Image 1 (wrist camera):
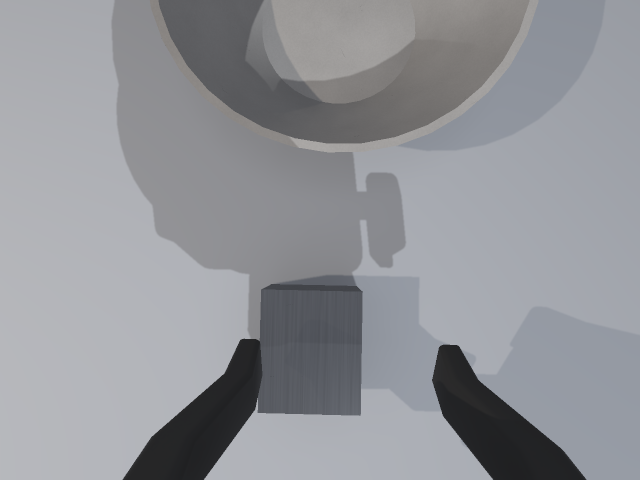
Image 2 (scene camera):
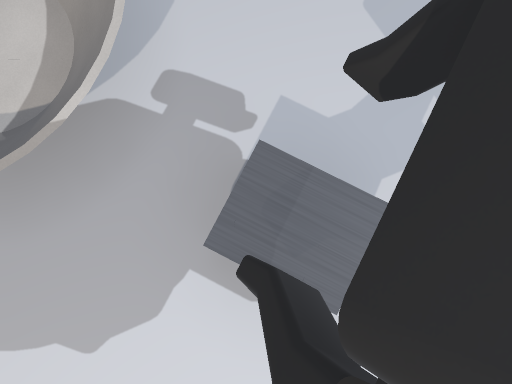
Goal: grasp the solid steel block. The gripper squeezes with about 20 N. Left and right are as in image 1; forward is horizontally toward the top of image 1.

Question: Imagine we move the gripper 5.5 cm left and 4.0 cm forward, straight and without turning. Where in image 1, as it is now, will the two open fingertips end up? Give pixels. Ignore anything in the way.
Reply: (123, 256) and (293, 261)

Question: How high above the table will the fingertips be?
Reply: 5.5 cm

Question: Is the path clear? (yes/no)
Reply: yes
